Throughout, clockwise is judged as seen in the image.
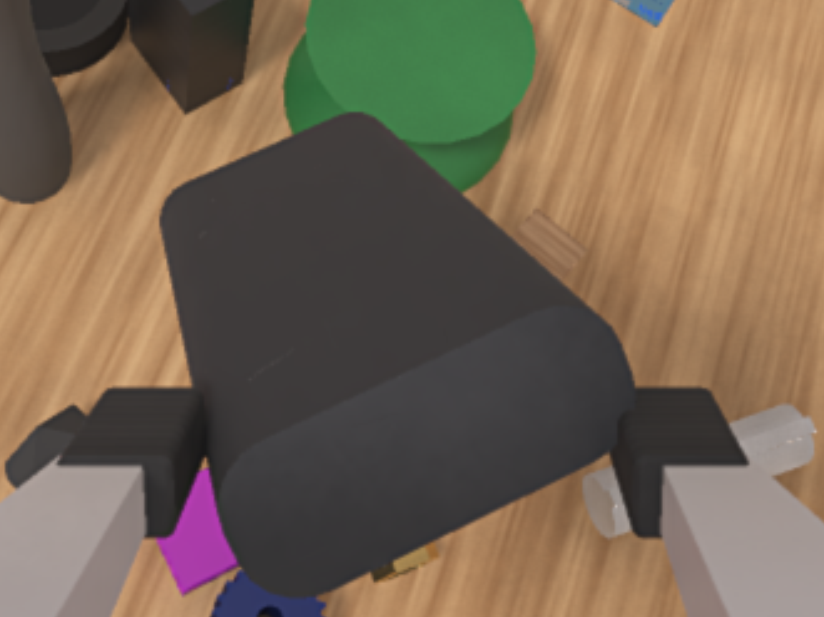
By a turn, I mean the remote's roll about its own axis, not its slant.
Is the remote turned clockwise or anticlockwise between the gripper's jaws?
Anticlockwise

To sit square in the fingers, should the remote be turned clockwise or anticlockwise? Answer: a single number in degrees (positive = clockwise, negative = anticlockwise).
21
